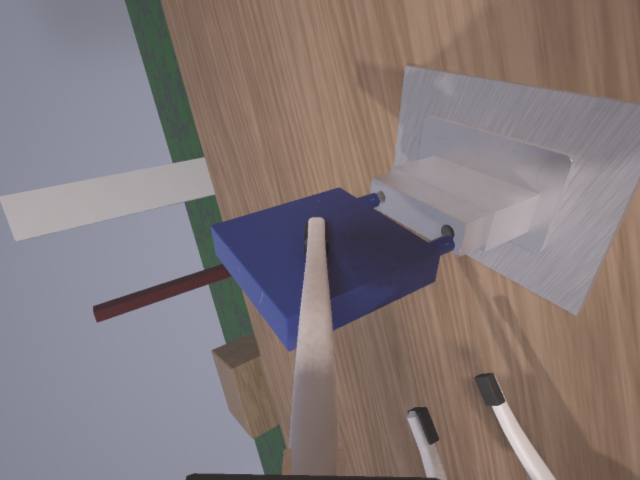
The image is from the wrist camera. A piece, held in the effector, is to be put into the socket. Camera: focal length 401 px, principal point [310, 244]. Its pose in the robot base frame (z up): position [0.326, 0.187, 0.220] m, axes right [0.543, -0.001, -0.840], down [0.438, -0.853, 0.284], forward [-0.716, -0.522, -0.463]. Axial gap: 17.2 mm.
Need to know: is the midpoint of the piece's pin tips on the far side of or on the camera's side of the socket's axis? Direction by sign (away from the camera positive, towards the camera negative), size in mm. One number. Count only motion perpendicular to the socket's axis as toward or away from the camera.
-16
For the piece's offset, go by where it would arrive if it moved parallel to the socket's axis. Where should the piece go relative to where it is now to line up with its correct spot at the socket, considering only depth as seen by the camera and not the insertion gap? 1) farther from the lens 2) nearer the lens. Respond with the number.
1
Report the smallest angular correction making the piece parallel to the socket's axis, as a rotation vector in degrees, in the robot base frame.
[-2, 1, 0]
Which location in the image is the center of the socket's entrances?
[411, 213]
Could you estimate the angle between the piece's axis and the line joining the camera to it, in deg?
50
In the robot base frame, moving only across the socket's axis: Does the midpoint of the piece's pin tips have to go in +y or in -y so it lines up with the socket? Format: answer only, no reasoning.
-y
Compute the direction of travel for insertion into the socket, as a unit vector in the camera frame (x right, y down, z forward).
[0.84, -0.28, 0.46]
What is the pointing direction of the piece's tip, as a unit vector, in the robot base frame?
[0.02, 0.03, -1.00]
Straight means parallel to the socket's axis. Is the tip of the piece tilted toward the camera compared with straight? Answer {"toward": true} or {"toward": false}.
{"toward": true}
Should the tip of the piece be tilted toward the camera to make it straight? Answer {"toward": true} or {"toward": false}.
{"toward": false}
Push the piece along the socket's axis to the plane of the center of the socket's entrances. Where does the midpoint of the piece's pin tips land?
[434, 210]
